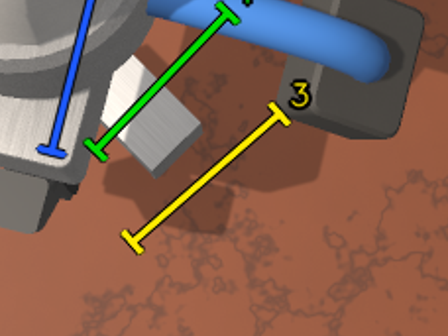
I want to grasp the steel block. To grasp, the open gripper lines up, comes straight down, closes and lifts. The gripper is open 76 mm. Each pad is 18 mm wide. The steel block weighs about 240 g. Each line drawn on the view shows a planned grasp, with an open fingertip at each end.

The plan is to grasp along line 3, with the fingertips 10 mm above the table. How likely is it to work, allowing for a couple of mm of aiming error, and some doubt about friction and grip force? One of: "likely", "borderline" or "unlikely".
unlikely
